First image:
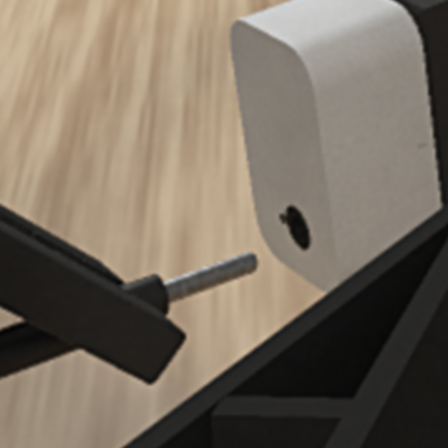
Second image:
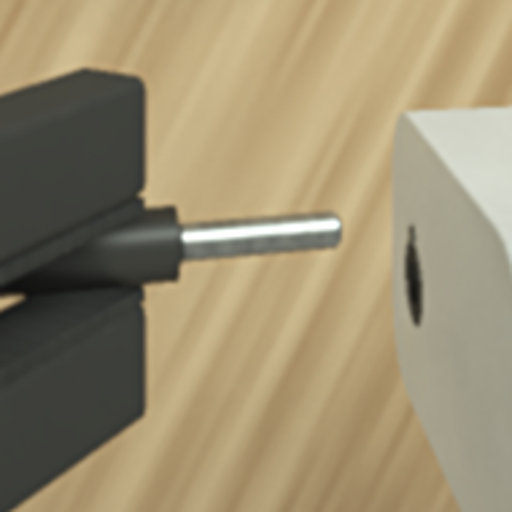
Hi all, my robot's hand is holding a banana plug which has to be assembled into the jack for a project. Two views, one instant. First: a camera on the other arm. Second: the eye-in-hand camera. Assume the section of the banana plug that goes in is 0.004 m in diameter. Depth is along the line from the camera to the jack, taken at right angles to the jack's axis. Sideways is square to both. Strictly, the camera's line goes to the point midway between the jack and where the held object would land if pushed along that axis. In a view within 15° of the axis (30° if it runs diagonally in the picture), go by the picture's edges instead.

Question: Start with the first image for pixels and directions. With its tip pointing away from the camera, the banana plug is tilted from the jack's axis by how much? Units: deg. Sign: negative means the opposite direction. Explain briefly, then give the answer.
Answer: Tip at [254, 260]
30 mm back along its center line: [91, 320]
If it were straight, that would be at [94, 336]
The difference has a component of 2.5 px towards the camera
At about 1.8 px/mm, that's 2.5 / 1.8 = 1.4 mm
Its back end leans asin(1.4 / 30) = 3° that way, so its tip points away from the camera
=> 3
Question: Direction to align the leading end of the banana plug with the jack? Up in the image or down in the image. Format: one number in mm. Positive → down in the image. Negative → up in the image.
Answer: -2.0
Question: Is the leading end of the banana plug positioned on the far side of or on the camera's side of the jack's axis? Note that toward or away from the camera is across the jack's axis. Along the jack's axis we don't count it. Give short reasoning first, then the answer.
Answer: The first image: tip at [254, 260], jack at [298, 227]
The second image: tip at [339, 229], jack at [413, 282]
Let g be the gap along the axis, d the offset away from the first image's camera, and s the offset downward in the first image
s ≈ 2.0 mm
In the first image it looks 9.1 mm out along the axis: 0.93 g + 0.38 d = 9.1
In the second image it looks -5.9 mm across the axis (down is positive): -0.99 d + 0.16 s = -5.9
Solving: g = 7.2 mm, d = 6.3 mm
=> far side
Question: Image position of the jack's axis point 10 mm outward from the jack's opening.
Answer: [248, 251]
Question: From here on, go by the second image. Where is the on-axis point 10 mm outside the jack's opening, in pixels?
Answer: [321, 288]
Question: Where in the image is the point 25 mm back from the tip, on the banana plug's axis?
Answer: [109, 248]
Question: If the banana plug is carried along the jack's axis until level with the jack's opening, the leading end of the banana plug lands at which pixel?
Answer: [403, 225]
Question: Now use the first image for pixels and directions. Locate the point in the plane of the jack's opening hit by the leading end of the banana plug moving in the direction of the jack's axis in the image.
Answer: [289, 243]
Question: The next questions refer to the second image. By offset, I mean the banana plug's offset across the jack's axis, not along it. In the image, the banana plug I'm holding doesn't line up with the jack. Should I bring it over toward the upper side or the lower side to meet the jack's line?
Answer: lower
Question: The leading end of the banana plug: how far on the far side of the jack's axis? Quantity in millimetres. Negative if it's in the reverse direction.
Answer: 3.1
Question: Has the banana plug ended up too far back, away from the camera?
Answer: Yes
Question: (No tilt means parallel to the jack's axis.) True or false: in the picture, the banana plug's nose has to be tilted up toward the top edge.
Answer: False
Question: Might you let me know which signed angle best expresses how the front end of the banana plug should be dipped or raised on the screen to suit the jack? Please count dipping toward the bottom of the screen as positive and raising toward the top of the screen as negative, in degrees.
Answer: +2°
